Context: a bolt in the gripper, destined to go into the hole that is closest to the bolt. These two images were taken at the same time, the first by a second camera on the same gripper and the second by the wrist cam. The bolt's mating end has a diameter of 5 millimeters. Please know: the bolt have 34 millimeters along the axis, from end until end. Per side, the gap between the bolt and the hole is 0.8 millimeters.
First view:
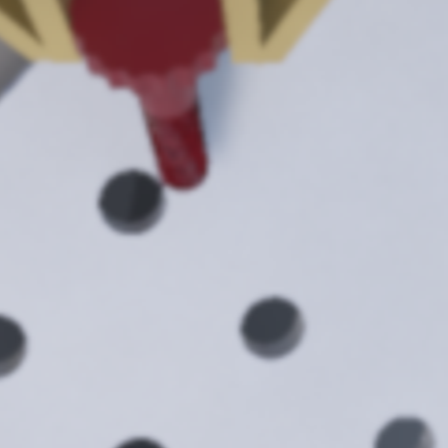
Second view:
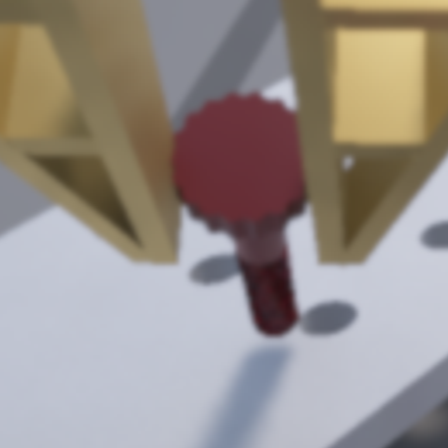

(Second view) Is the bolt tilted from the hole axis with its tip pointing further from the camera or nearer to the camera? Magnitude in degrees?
35° further
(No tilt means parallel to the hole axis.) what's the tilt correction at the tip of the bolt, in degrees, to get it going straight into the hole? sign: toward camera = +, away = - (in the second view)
+35°
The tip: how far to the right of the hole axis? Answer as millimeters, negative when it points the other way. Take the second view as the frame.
-5.2
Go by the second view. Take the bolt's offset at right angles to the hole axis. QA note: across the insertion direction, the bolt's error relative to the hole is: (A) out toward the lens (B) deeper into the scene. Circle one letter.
A
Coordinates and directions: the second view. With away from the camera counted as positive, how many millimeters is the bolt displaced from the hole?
-3.0 mm
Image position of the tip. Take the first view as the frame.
[183, 168]
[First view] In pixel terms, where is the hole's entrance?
[132, 202]
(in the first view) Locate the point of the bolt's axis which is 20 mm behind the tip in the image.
[165, 81]
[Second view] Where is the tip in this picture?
[275, 316]
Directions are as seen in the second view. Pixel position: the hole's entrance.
[327, 318]
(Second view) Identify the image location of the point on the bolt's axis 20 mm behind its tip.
[258, 231]
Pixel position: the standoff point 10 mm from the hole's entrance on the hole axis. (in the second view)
[308, 237]
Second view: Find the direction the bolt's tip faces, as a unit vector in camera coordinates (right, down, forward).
[-0.04, 0.43, 0.90]
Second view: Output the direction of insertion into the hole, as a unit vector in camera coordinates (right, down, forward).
[0.15, 0.84, 0.52]
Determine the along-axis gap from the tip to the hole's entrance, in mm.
3.7
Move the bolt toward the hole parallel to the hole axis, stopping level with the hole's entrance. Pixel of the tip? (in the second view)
[282, 346]
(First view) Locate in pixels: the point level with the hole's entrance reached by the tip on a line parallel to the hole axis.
[180, 159]
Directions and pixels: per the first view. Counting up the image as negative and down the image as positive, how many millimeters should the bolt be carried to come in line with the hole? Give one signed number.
+3.9 mm
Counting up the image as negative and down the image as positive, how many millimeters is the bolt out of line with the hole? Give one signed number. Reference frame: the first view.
-3.9 mm
